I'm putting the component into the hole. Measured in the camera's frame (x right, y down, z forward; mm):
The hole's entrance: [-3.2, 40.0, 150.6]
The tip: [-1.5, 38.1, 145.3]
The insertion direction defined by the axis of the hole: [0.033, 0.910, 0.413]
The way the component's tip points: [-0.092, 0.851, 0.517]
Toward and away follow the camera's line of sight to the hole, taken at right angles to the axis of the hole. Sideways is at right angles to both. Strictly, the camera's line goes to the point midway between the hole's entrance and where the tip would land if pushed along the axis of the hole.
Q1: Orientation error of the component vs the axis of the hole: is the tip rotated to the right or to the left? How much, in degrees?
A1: Left, 7°

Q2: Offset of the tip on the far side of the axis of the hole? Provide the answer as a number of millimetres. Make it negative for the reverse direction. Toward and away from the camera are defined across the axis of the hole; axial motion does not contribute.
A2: -4.1

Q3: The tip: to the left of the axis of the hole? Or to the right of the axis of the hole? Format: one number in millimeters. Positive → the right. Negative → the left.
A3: 1.7

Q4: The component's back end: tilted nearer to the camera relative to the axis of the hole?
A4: Yes
